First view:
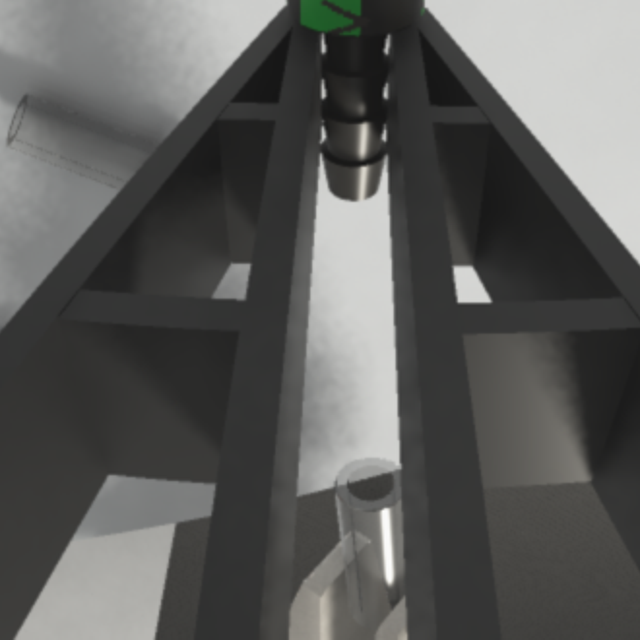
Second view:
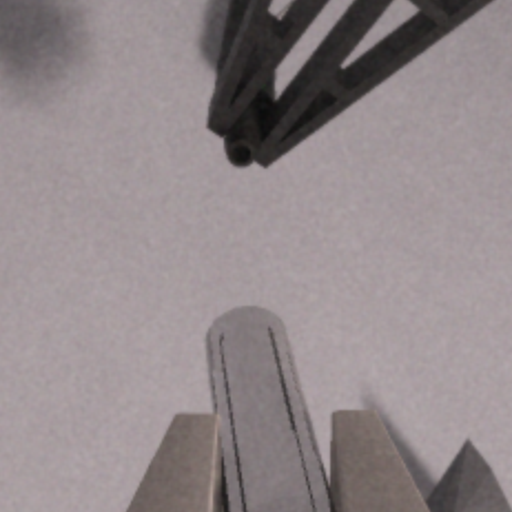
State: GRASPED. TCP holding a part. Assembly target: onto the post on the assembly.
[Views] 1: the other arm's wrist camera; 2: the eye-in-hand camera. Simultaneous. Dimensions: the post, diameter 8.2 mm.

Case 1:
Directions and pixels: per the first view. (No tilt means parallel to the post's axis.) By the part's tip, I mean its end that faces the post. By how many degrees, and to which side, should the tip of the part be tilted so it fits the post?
4° to the right

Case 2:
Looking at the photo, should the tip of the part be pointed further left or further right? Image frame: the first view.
It should be pointed further right.

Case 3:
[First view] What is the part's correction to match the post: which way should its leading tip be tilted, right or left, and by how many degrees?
Right, 4 degrees

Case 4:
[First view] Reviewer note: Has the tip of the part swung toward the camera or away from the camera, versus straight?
The tip has swung 6° away from the camera.

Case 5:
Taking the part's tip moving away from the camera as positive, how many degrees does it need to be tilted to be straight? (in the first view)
-6°

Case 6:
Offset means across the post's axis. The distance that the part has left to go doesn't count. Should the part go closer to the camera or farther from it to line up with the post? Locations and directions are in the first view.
Closer

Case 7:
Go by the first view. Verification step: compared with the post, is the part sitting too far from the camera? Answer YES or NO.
YES

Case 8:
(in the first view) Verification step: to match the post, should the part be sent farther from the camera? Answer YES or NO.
NO

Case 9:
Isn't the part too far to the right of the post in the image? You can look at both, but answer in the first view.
Yes

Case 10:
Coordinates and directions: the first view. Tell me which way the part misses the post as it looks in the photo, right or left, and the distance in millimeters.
Right, 3.5 millimeters
